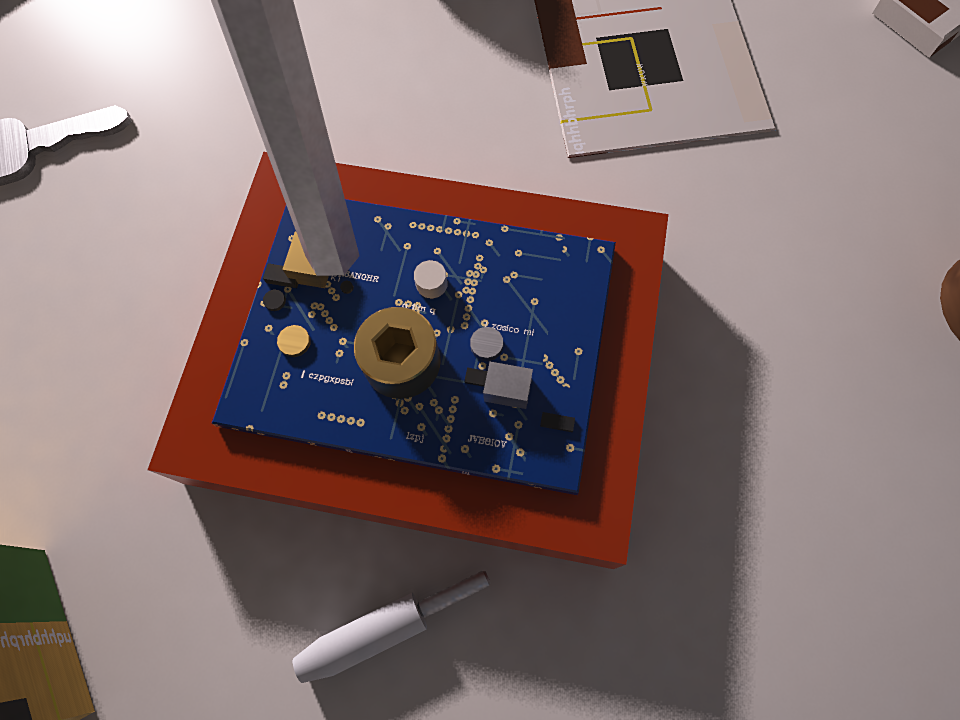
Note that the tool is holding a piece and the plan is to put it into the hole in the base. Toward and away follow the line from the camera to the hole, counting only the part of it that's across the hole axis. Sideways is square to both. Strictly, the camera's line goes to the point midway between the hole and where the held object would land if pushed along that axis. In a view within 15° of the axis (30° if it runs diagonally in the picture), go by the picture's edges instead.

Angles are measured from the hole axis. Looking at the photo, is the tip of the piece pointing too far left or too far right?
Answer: It's pointing too far left.
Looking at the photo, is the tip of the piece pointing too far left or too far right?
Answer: It's pointing too far left.
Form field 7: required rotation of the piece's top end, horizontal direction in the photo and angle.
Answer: Left, 5°
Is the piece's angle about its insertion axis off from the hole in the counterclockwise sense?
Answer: Yes.
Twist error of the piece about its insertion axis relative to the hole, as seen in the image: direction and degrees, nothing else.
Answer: counterclockwise 12°
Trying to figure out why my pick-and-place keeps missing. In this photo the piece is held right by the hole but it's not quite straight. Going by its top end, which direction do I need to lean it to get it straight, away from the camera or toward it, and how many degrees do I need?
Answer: Toward the camera, 8°
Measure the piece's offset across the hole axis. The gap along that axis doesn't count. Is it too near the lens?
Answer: No
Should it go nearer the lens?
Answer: Yes
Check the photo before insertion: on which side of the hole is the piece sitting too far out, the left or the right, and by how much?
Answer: The left, 3.9 mm
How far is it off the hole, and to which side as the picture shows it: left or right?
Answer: 3.9 mm to the left
